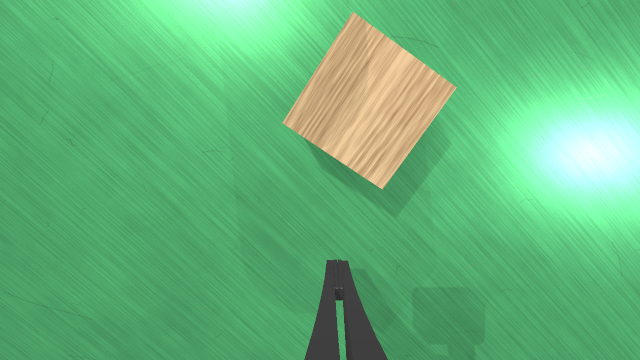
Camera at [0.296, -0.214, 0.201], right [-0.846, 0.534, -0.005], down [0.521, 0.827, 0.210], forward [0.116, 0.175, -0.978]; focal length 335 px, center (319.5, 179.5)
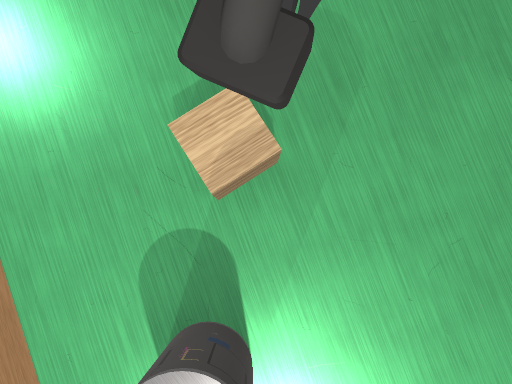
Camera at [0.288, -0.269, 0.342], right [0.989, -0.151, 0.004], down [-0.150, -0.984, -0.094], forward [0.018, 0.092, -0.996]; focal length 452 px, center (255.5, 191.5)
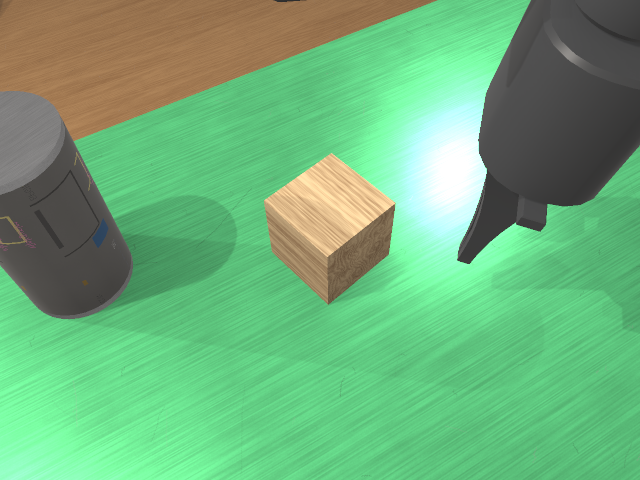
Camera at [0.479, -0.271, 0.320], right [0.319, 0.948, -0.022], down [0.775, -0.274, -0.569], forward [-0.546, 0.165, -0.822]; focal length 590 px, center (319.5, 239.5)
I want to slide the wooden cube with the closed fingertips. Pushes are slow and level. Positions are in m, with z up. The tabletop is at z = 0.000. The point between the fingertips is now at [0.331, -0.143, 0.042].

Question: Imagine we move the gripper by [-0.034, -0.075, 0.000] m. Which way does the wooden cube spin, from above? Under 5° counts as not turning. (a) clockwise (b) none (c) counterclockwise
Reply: a

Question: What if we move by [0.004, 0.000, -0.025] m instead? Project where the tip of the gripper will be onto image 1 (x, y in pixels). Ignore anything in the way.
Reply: [329, 249]

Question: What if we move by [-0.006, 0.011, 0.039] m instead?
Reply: [368, 322]
